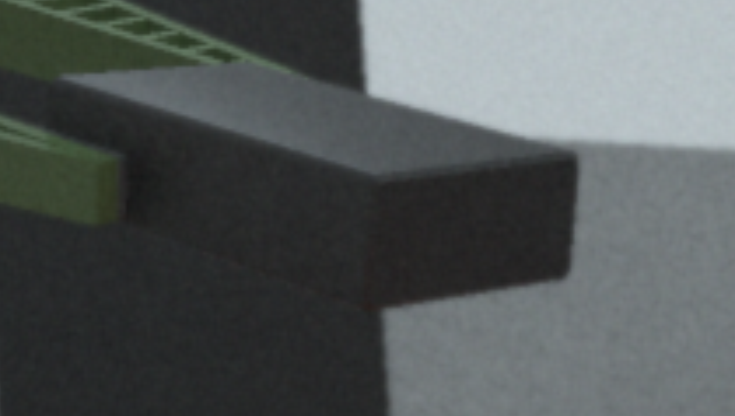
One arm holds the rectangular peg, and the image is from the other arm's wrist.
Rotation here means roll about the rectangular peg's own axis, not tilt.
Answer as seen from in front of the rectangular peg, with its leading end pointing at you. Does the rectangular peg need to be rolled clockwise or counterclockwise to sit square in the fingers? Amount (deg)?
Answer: Counterclockwise, 5°
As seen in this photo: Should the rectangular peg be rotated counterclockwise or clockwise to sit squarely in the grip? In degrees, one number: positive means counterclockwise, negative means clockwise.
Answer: 5
